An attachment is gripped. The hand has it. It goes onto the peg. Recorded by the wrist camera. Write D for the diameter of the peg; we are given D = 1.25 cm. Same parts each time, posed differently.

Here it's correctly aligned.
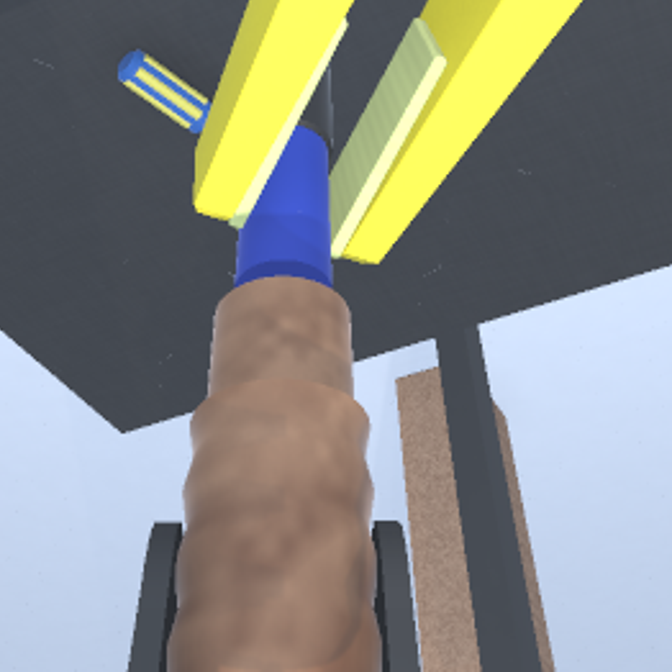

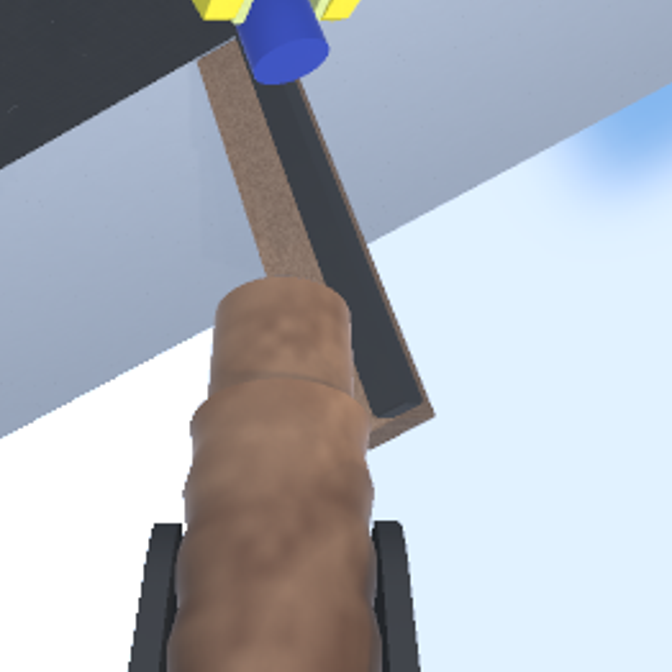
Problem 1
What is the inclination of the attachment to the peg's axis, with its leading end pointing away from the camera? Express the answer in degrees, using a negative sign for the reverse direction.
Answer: 23
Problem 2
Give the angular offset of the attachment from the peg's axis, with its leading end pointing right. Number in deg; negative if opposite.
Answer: 16
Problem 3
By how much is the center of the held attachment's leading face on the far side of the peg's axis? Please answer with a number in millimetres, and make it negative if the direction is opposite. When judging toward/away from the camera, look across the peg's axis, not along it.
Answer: -5.7
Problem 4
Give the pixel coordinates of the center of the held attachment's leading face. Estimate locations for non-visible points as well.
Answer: [282, 316]
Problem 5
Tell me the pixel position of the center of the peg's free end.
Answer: [291, 61]
